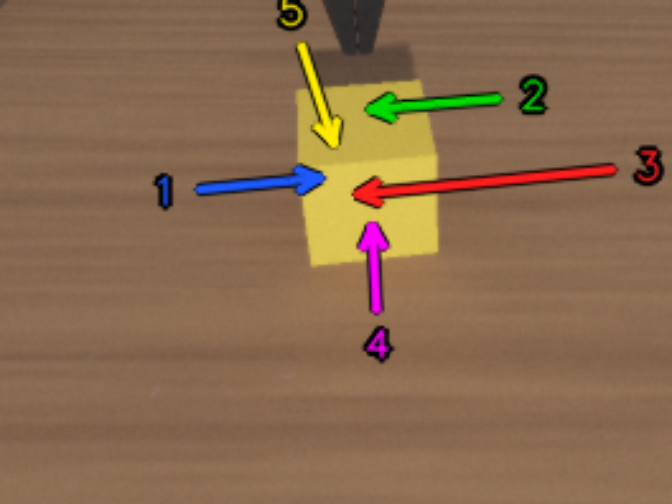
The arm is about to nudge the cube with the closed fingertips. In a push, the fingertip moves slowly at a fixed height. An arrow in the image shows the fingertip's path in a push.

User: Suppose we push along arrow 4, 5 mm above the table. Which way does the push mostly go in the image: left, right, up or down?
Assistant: up

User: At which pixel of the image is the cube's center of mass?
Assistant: (367, 171)

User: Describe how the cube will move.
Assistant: It slides along with almost no turn.
